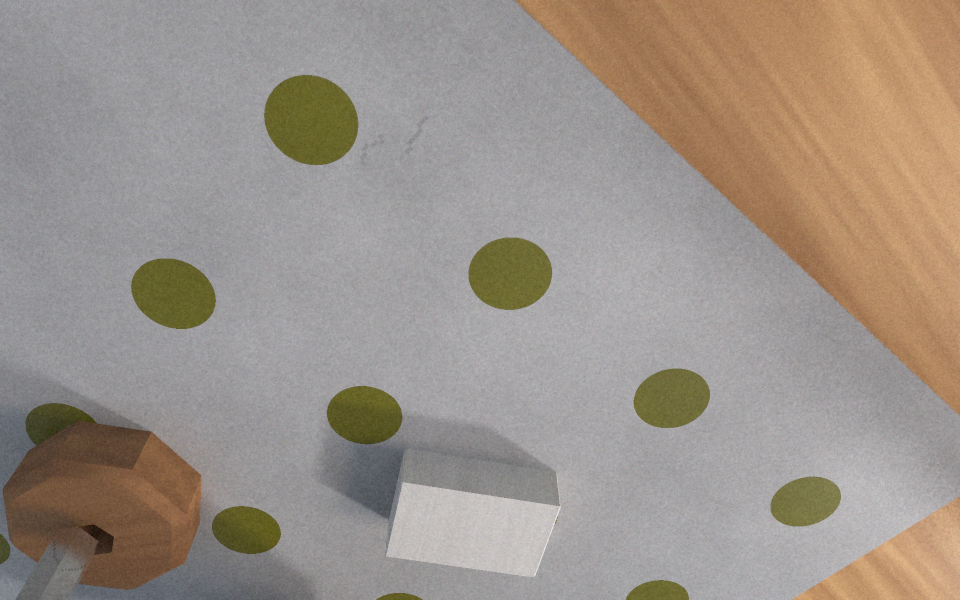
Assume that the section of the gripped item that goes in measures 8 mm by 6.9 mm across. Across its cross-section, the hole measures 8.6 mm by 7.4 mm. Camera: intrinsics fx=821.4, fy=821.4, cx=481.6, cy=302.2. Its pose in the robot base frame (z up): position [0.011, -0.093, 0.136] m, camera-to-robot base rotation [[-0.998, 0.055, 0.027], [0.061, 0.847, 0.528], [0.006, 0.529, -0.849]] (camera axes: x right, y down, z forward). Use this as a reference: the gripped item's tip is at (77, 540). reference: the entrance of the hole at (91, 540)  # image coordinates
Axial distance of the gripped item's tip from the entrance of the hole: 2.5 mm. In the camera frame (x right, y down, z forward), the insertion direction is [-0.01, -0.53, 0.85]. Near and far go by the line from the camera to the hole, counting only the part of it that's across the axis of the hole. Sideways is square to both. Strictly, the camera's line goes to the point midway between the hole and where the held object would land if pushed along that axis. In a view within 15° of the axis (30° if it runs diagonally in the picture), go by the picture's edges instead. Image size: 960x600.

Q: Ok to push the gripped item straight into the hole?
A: Not yet. Turn the gripped item 5° counterclockwise, as seen from its tail end. Move the gripped item 2.1 mm right and 1.9 mm to the far side. Then guide it straight in.
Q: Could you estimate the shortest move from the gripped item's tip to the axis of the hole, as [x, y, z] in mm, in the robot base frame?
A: [-0.7, 2.8, 0.0]
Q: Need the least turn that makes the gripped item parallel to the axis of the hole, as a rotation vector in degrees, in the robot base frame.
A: [-1, -1, 0]
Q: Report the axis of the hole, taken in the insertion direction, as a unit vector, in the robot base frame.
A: [0.00, 0.00, -1.00]
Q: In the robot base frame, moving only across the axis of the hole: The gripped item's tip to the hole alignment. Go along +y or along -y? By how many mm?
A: +y, 2.8 mm
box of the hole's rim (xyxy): [69, 524, 113, 555]
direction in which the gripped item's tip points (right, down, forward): [0.01, -0.51, 0.86]
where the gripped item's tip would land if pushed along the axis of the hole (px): (83, 529)
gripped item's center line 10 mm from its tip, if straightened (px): (52, 587)
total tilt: 2°
